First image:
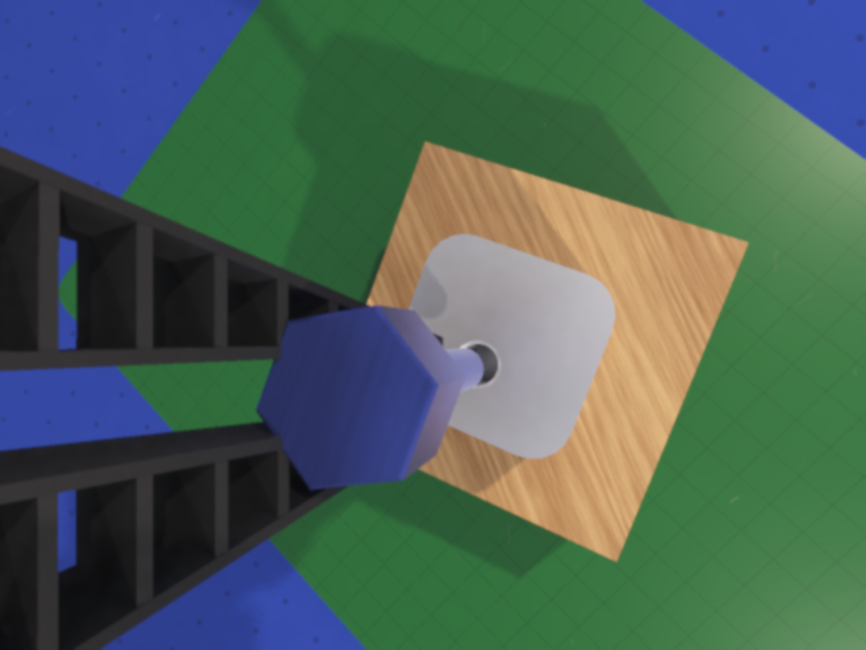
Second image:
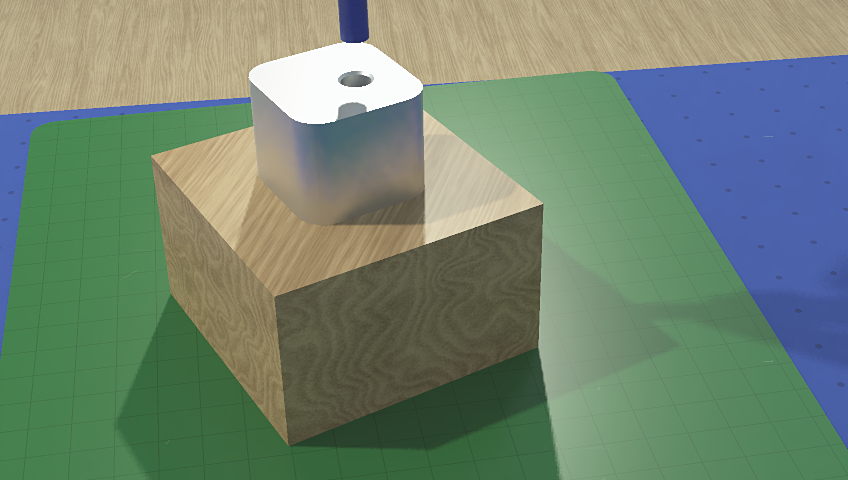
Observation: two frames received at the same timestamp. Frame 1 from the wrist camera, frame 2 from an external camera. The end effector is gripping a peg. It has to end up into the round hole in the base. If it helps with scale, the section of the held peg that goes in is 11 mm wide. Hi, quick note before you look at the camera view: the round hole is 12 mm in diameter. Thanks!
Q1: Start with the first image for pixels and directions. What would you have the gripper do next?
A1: It's lined up and straight, so guide it straight in.
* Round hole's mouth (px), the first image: x=477, y=364
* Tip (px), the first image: x=463, y=368
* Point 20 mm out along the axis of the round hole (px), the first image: x=461, y=368
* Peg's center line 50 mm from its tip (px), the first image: x=404, y=383
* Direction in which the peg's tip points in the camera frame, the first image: [0.26, 0.02, 0.97]
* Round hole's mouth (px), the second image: x=356, y=78
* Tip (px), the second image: x=354, y=37
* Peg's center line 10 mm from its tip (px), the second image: x=353, y=12
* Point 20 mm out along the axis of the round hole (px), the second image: x=353, y=31
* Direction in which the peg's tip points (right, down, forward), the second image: [0.03, 0.83, 0.55]
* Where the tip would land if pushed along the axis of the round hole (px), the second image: x=356, y=78
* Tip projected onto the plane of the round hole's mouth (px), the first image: x=476, y=365
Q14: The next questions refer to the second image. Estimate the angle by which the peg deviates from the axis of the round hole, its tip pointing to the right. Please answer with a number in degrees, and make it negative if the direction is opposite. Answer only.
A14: 1
